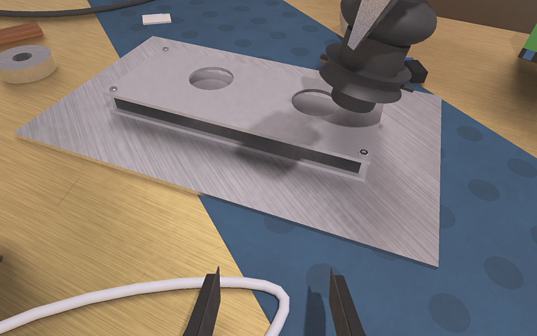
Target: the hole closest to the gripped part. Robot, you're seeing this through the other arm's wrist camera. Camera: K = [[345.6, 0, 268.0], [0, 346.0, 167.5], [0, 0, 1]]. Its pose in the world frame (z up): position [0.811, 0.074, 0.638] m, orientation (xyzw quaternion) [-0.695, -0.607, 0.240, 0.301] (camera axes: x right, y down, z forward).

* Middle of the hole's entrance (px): (315, 101)
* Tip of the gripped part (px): (351, 101)
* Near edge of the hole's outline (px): (311, 115)
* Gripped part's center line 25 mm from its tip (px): (365, 68)
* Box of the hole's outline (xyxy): [291, 88, 339, 116]
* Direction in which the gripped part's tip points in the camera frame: [-0.21, 0.76, 0.62]
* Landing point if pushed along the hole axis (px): (349, 113)
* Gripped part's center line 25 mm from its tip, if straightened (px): (359, 69)
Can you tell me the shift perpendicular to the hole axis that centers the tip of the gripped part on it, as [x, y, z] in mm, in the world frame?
[-17.0, -20.9, 0.0]
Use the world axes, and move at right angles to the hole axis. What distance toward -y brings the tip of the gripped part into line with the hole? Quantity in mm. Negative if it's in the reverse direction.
21
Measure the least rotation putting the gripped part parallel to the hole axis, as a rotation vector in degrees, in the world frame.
[11, 4, 0]
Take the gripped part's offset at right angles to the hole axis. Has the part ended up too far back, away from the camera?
No
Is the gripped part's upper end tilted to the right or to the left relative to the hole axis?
Right
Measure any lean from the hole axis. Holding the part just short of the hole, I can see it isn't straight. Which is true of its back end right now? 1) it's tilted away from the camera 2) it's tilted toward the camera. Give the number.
1
